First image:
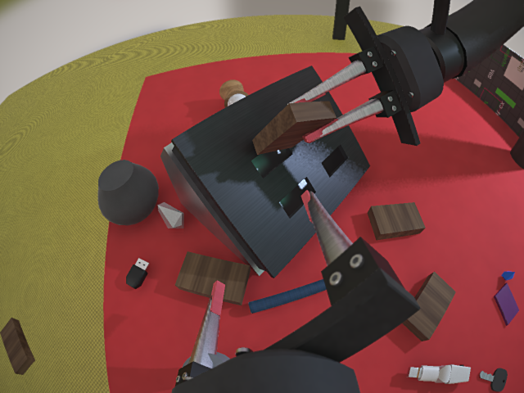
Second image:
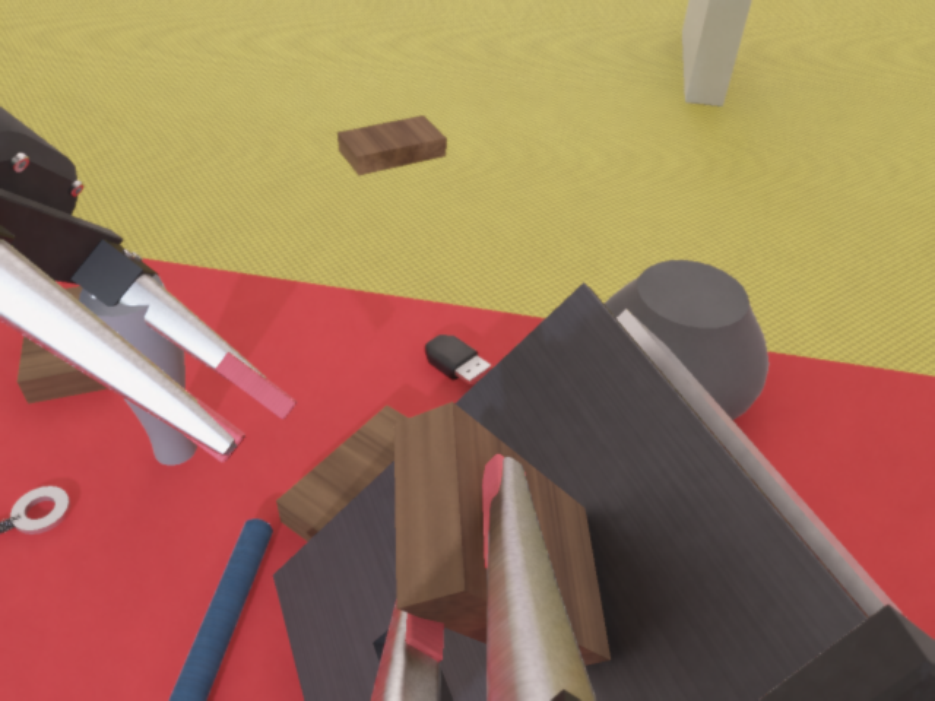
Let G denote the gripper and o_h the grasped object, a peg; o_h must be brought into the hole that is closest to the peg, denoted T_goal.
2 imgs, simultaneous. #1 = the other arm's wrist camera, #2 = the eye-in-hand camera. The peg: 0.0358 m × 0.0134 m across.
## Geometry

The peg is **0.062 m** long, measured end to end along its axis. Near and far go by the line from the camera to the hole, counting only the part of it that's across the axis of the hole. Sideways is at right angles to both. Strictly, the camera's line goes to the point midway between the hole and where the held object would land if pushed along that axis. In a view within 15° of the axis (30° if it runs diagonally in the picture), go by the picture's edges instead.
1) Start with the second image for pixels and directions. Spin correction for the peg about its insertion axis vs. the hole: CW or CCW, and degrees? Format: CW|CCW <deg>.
CCW 21
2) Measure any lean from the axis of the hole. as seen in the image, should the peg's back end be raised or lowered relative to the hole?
it should be lowered.
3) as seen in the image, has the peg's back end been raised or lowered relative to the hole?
it's been raised.
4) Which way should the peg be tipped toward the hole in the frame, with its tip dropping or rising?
rising
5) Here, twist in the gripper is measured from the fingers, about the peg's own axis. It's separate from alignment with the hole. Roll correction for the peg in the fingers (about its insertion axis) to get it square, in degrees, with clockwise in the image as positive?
-21°
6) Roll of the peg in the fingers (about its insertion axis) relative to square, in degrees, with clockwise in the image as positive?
21°
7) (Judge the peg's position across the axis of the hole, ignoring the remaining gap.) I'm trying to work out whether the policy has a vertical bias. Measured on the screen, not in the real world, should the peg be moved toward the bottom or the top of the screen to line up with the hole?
Bottom
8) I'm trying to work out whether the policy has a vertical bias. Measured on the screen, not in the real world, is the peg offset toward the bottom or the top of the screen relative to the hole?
Top
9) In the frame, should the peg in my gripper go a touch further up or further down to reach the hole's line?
down
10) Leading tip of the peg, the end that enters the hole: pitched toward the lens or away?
Away
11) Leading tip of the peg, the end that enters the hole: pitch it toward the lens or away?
Toward the lens
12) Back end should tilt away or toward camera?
away
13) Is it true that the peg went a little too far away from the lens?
No
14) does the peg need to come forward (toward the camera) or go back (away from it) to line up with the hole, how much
back, 10.6 mm
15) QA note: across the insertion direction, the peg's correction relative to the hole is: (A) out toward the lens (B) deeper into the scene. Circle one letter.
B
